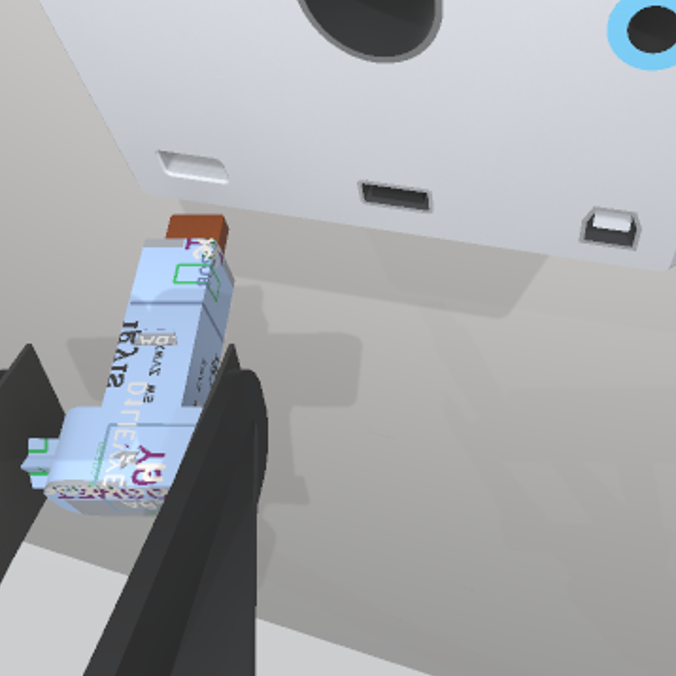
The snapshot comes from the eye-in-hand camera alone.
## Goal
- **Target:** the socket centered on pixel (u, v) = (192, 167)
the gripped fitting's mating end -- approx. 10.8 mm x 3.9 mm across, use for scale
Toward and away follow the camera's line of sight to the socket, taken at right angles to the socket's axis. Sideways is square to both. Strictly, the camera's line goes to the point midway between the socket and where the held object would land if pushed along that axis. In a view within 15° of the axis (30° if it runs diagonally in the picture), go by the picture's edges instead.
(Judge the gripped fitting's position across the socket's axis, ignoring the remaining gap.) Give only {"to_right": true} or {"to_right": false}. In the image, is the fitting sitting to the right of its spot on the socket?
{"to_right": true}
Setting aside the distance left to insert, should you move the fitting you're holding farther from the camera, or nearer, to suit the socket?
Nearer
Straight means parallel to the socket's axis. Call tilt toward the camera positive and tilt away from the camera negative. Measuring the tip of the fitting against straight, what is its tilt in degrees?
-6°
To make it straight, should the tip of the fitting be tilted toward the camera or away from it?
The tip should be tilted 6° toward the camera.
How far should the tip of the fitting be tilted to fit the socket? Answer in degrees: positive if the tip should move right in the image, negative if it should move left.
+9°
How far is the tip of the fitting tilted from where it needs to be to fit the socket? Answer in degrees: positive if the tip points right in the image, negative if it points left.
-9°
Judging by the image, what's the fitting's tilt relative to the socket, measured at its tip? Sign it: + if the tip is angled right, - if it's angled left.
-9°
